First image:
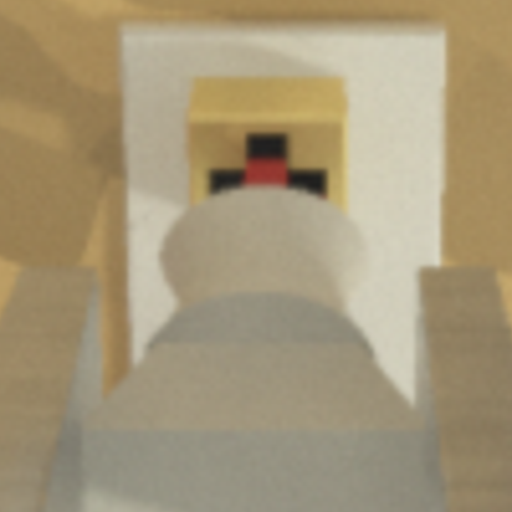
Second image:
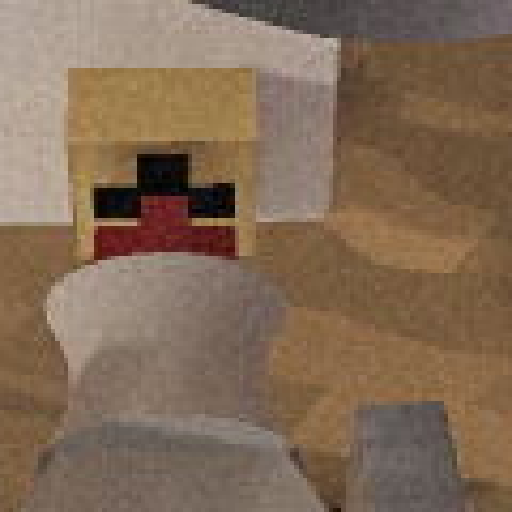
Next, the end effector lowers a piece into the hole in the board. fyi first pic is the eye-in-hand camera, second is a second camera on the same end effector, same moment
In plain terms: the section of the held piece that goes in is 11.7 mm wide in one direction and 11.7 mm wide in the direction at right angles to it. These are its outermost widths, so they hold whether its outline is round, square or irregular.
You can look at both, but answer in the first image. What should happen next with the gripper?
It's lined up and straight, so slide it straight in.

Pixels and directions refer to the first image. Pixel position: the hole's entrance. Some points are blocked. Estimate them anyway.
[267, 188]

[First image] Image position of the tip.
[266, 213]

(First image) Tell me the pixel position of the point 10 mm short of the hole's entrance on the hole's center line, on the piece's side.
[265, 245]

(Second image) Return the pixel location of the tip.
[164, 240]

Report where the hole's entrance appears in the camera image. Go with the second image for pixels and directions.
[163, 202]

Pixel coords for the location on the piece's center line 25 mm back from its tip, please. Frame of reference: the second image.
[171, 485]

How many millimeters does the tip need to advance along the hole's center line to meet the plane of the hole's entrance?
5 mm

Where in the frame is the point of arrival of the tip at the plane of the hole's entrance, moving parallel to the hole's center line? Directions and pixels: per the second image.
[163, 202]

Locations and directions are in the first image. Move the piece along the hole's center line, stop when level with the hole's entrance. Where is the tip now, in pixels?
[267, 188]
